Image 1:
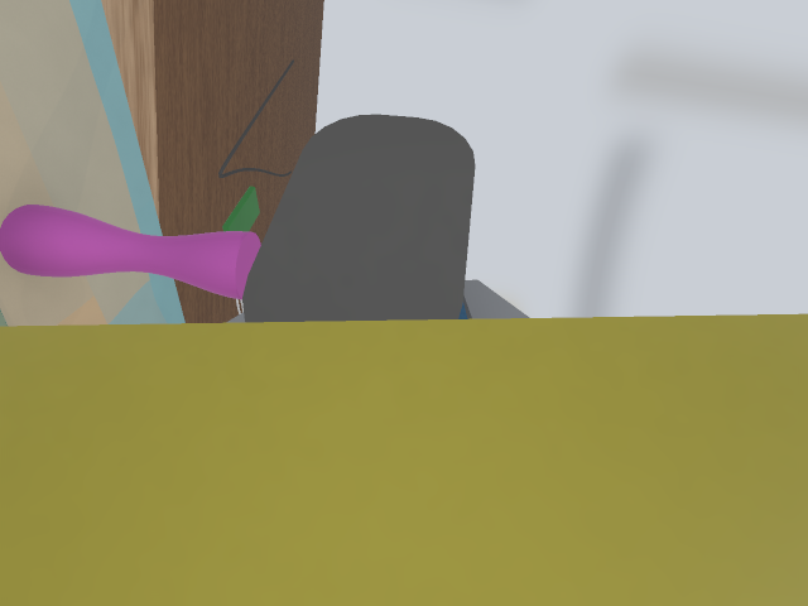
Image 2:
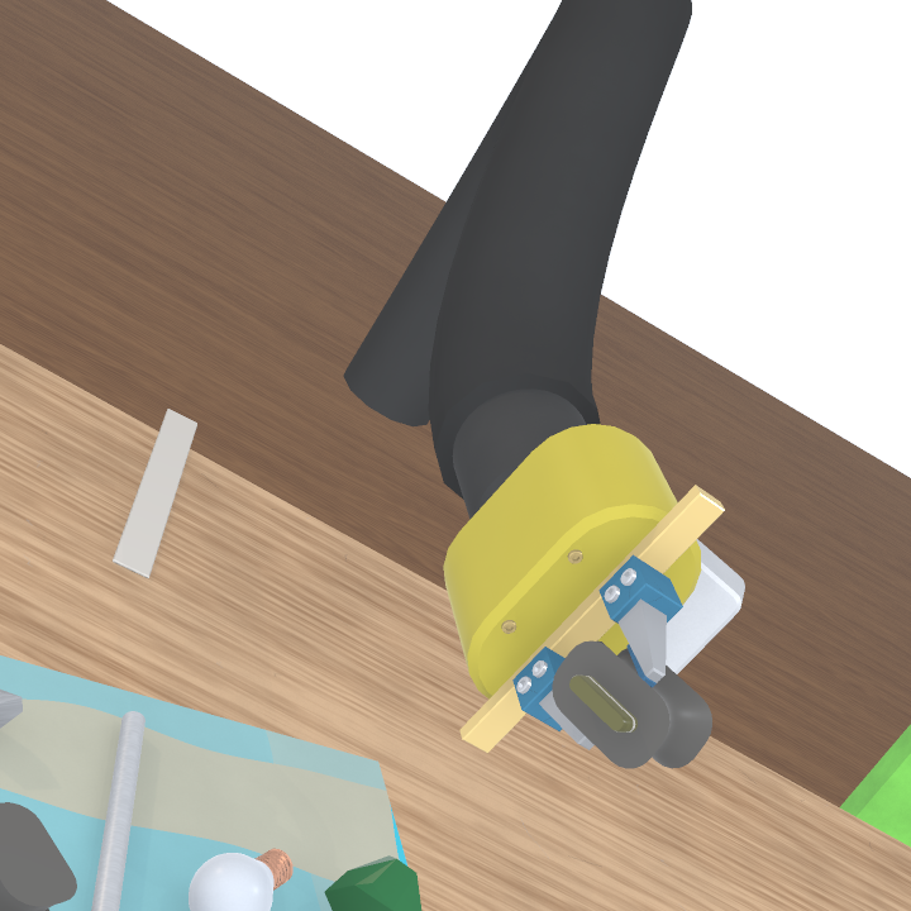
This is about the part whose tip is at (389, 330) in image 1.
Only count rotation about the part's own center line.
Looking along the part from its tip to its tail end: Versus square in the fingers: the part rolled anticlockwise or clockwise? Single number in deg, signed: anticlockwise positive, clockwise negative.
9
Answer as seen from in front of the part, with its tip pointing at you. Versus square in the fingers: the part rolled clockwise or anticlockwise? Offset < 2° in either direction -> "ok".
Anticlockwise
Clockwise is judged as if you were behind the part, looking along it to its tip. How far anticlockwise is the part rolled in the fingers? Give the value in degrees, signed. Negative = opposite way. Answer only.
-9
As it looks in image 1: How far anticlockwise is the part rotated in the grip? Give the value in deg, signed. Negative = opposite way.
-9
